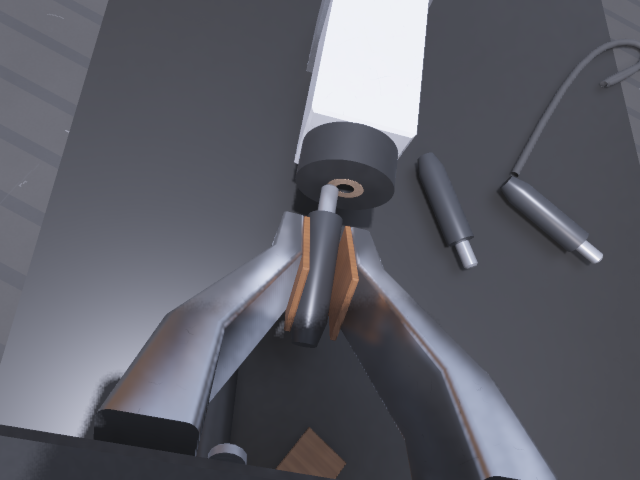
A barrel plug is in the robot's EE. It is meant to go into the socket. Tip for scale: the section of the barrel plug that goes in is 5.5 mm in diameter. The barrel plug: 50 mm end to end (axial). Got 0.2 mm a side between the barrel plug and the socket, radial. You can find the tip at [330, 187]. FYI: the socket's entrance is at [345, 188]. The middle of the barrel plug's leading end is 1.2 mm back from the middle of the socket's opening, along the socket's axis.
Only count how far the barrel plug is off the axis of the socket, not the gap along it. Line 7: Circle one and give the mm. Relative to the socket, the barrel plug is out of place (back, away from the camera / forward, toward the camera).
Forward, toward the camera, 1.5 mm
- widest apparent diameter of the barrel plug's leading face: 12 px
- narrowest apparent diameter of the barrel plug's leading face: 6 px
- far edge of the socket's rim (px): [344, 192]
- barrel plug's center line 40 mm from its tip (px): [309, 310]
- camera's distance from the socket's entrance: 14.8 cm
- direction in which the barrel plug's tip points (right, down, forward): [0.16, -0.91, 0.38]
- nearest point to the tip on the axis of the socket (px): [344, 191]
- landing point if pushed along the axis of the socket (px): [331, 184]
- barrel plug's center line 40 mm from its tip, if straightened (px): [309, 310]
